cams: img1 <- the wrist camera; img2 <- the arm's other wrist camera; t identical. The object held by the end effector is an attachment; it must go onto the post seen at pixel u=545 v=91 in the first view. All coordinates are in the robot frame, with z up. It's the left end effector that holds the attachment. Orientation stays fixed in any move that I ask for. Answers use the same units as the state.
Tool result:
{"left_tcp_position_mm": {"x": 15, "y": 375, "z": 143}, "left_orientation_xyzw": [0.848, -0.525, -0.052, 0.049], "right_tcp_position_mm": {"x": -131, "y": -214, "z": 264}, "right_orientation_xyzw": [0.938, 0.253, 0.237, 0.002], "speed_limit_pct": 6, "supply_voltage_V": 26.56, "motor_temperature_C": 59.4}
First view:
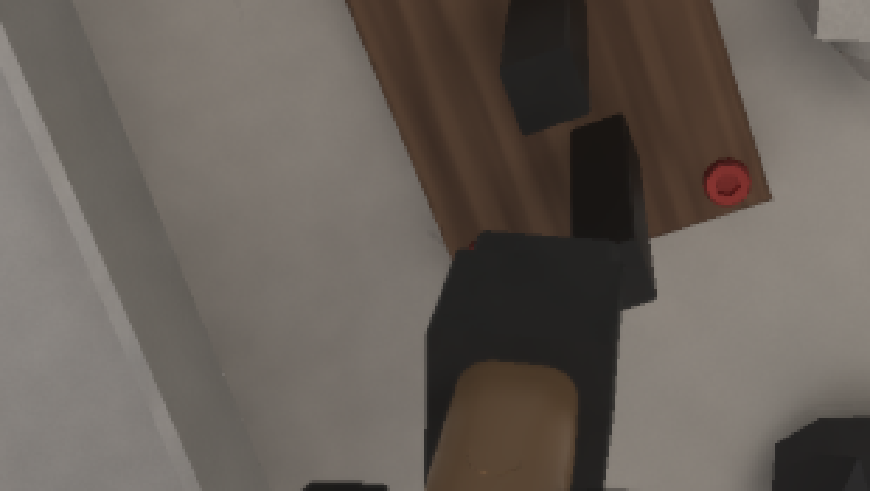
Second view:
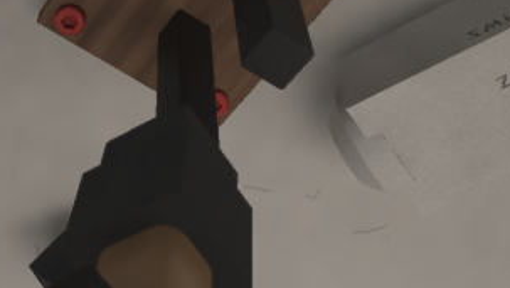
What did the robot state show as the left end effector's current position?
{"x": 15, "y": 375, "z": 143}
